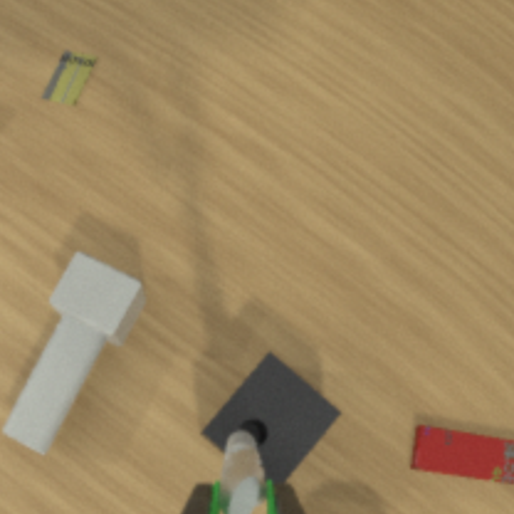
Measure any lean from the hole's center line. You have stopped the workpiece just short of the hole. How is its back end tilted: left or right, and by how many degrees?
Left, 4°
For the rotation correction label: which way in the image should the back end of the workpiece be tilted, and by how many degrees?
Right, 4°
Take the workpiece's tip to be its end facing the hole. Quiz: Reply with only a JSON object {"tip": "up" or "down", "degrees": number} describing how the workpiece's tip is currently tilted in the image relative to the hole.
{"tip": "up", "degrees": 6}
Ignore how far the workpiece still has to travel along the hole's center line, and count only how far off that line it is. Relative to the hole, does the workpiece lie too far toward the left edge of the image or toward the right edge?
It lies too far toward the left edge.
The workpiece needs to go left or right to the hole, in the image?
Right
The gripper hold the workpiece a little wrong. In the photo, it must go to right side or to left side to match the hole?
Right side
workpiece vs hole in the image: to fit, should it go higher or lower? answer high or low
high
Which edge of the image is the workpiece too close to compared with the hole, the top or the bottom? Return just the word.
bottom
